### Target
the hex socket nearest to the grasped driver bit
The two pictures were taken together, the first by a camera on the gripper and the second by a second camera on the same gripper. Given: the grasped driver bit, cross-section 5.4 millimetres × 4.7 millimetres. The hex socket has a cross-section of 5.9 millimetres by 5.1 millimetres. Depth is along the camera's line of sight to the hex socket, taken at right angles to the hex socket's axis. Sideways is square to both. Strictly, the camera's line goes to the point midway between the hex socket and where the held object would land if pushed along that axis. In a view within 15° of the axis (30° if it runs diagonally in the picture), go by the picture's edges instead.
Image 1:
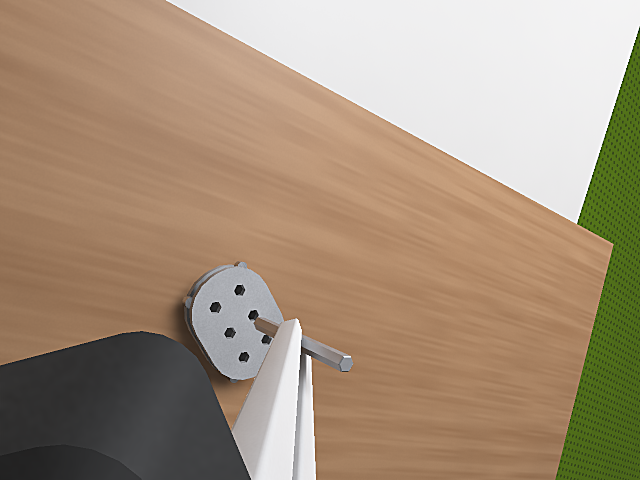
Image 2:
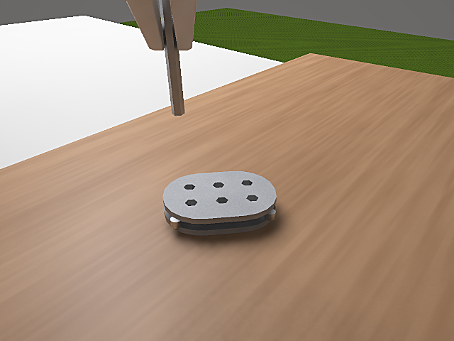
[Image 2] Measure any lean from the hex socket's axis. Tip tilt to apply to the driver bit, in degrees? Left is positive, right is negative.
+2°
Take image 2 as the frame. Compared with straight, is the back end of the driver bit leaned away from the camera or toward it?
Toward the camera
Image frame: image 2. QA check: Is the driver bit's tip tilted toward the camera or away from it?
The tip is tilted 2° away from the camera.
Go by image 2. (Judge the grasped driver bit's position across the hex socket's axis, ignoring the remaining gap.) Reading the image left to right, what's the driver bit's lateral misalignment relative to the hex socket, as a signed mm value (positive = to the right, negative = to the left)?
-3 mm
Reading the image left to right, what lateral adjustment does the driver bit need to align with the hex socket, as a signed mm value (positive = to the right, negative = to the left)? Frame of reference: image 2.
+3 mm
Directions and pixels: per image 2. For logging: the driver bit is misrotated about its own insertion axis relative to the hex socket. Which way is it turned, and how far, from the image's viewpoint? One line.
clockwise 8 degrees
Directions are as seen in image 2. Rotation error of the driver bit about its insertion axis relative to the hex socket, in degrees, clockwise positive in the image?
+8
